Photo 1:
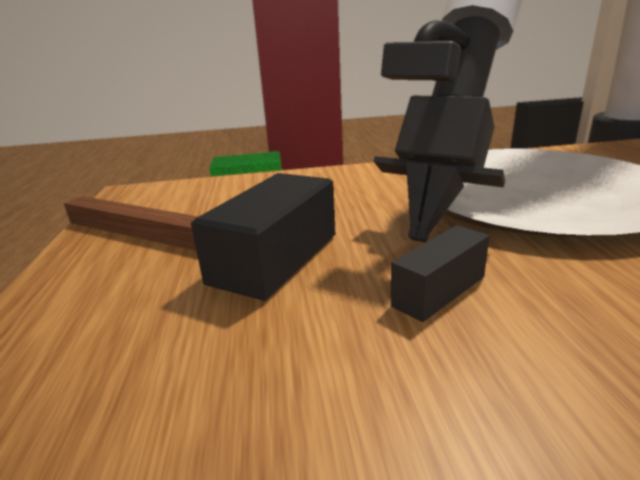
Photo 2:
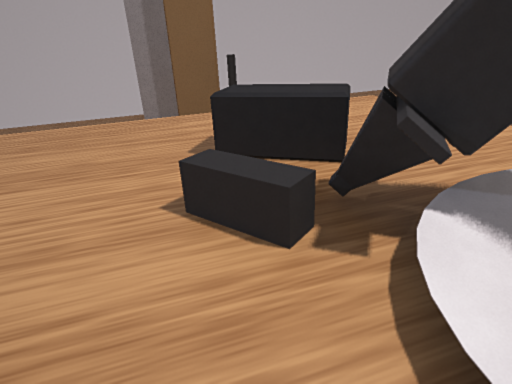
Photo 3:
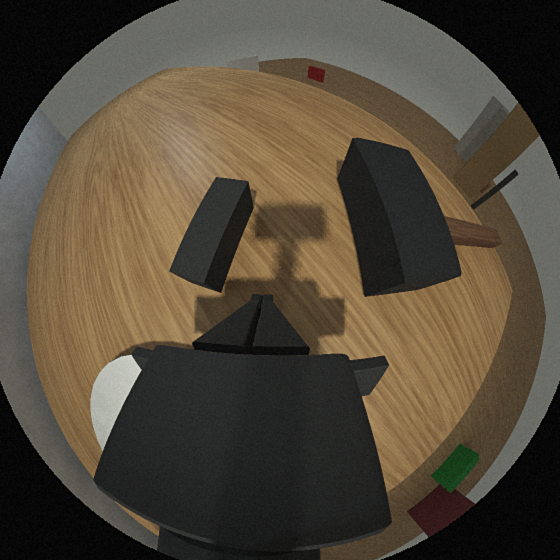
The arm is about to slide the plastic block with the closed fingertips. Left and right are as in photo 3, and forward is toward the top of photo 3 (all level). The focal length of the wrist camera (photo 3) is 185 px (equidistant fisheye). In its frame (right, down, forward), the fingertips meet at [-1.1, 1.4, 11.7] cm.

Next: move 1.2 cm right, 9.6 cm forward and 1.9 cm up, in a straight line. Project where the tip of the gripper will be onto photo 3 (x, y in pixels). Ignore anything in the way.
[281, 167]

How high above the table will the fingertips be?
3.1 cm

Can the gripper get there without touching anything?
Yes

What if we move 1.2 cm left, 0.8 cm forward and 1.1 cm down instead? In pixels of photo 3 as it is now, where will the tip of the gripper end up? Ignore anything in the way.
[246, 292]

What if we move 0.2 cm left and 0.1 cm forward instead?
[259, 300]

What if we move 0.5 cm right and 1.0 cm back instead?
[271, 318]

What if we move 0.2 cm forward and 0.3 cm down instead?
[263, 299]

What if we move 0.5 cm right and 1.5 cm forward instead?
[270, 279]
